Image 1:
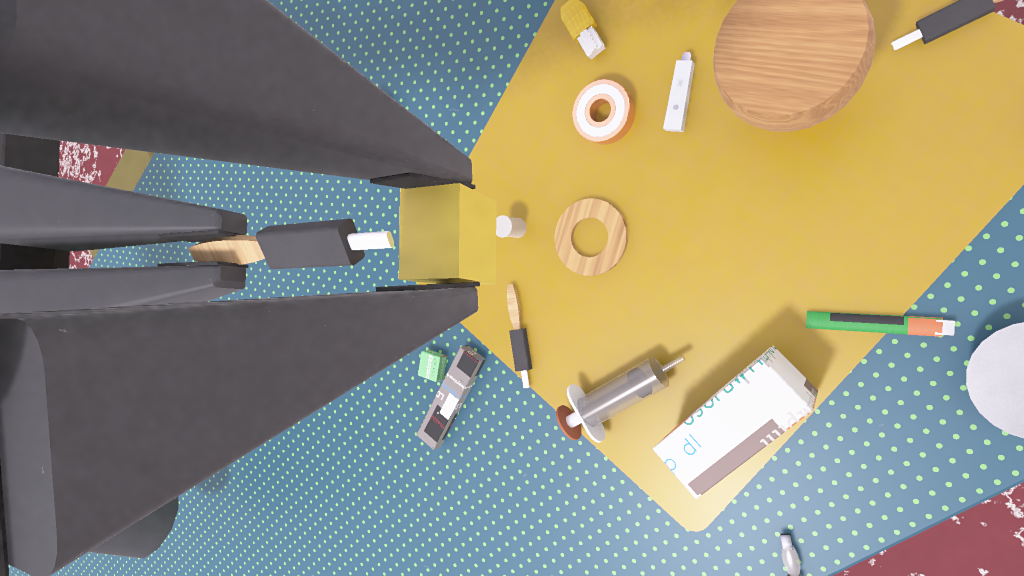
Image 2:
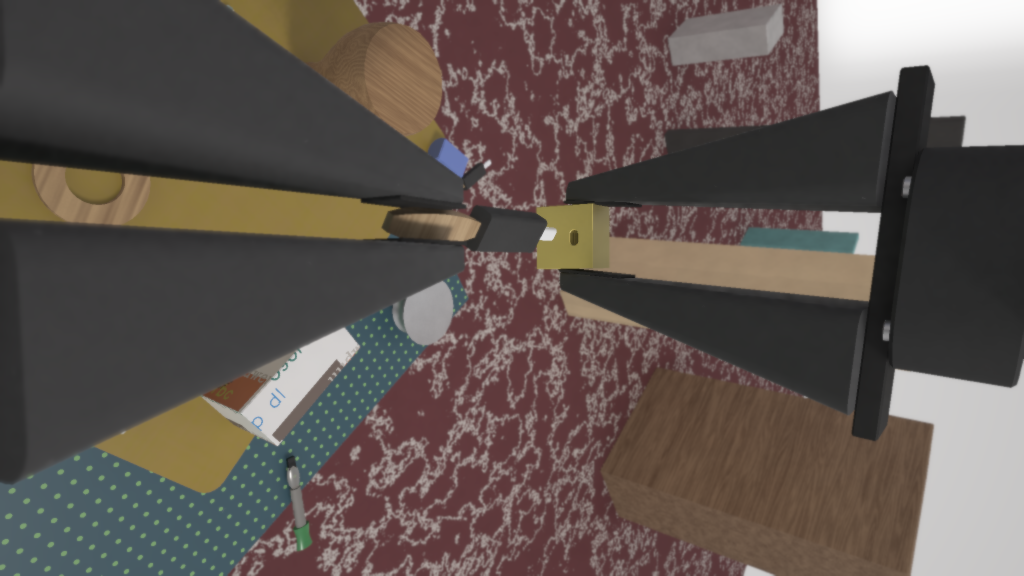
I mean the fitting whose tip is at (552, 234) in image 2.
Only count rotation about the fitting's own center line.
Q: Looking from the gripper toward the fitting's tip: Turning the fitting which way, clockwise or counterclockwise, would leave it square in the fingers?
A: counterclockwise
